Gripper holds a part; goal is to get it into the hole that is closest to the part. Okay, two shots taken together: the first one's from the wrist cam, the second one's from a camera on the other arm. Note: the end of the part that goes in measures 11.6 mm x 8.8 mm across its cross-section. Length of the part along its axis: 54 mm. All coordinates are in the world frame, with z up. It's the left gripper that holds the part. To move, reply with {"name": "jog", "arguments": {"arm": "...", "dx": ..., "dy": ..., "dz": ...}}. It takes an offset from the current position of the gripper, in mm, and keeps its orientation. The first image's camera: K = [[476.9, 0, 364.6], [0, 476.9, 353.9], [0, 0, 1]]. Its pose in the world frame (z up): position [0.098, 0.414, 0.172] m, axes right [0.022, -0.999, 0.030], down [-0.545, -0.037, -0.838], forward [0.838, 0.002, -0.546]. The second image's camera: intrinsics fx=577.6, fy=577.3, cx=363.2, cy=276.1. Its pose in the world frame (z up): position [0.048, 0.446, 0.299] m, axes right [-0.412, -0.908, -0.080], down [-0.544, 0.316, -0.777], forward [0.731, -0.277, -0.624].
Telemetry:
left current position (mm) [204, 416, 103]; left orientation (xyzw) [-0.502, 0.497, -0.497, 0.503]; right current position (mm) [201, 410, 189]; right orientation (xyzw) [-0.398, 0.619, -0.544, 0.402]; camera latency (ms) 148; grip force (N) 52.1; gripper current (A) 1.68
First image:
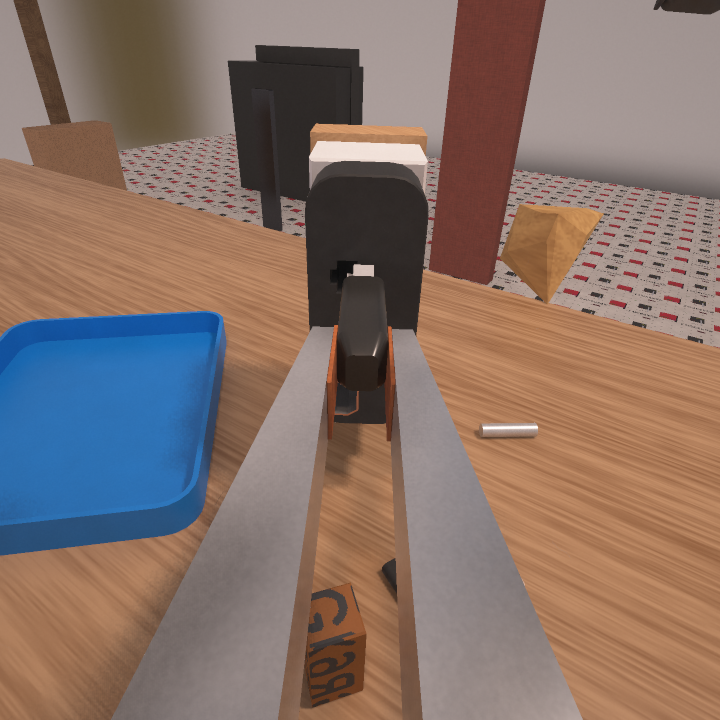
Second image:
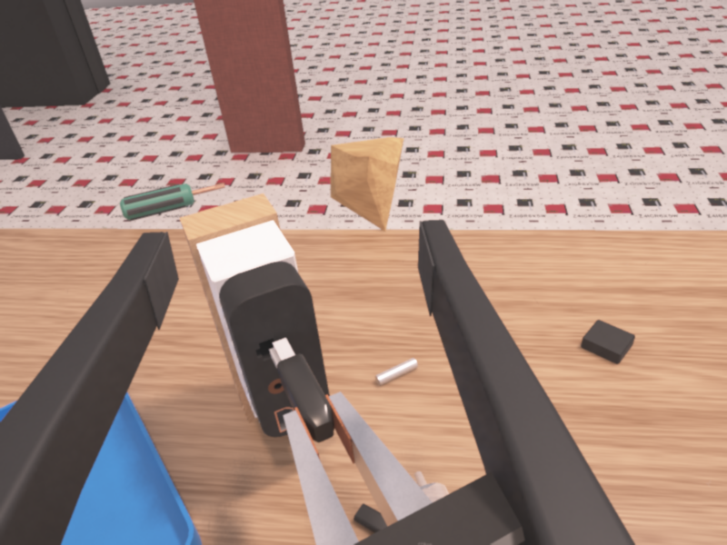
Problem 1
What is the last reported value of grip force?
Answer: 52.1 N

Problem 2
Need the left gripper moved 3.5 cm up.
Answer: {"name": "jog", "arguments": {"arm": "left", "dx": 0, "dy": 0, "dz": 35}}
